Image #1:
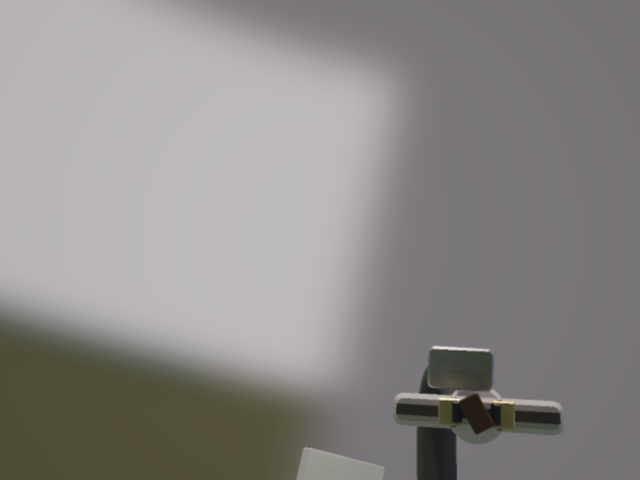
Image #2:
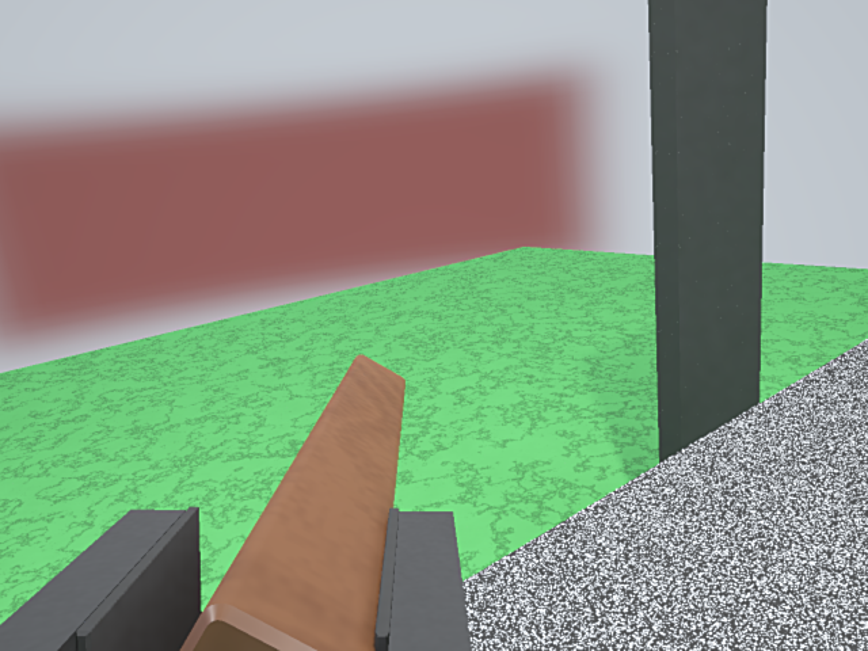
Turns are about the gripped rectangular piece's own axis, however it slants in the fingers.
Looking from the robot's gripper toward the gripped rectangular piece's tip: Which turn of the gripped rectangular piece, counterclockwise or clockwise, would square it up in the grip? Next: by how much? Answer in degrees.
29.4 degrees counterclockwise
